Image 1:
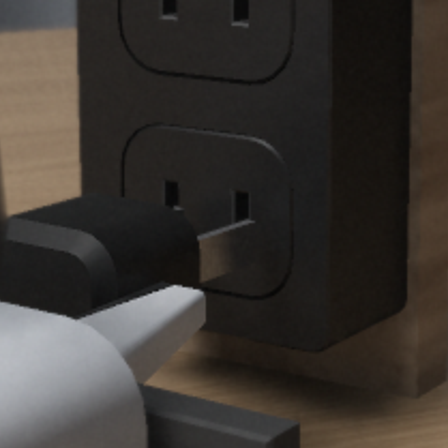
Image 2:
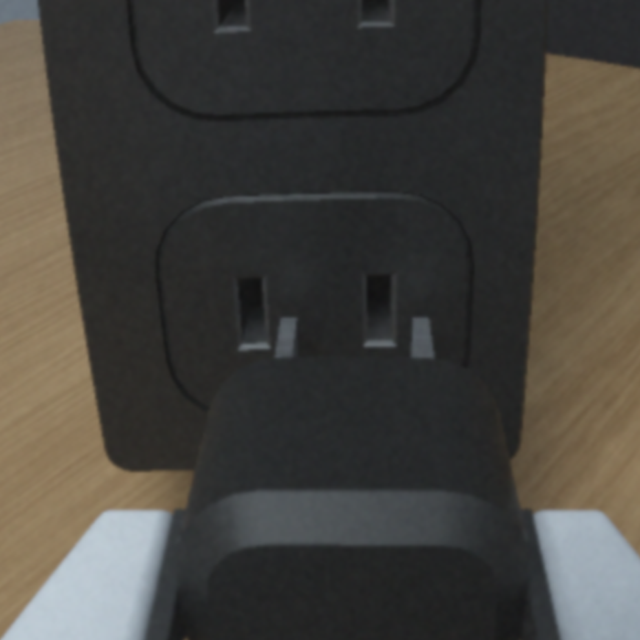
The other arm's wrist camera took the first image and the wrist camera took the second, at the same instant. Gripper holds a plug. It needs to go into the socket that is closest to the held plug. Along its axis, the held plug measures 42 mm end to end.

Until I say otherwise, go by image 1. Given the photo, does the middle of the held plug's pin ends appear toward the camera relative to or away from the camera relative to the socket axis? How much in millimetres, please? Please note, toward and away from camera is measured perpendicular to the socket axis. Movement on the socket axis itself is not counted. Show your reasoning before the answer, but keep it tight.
Image 1: tip at [216, 234], socket at [204, 211]
Image 2: tip at [354, 344], socket at [315, 311]
Let g be the gap along the axis, d the offset away from image 1's camera, and s the offset downward in image 1
s ≈ 3.8 mm
In image 1 it looks -0.4 mm out along the axis: 0.6 g + 0.8 d - 0.01 s = -0.4
In image 2 it looks 4.1 mm across the axis (right is positive): -0.87 d + 0.5 s = 4.1
Solving: g = 2.8 mm, d = -2.5 mm
Answer: toward, 2.5 mm
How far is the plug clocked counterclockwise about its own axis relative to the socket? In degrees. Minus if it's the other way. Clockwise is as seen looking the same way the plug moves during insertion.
-1
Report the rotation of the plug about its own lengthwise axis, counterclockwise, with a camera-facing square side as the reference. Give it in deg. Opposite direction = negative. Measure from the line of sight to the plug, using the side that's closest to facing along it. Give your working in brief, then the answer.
Across its tip, its midline runs from [215, 254] to [216, 213]
Square to the camera, that would run from [222, 254] to [209, 214]
So it's rolled about 24° clockwise
Answer: -24
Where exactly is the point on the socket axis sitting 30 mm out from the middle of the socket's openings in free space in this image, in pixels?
[80, 255]
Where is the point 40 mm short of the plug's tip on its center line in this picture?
[42, 292]
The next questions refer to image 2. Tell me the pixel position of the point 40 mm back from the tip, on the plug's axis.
[352, 611]
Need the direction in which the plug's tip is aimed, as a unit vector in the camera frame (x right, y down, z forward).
[0.00, -0.61, 0.80]
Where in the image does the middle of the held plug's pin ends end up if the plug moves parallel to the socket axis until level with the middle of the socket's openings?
[354, 332]
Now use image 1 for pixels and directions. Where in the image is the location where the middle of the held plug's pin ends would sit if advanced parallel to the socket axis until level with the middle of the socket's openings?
[226, 230]
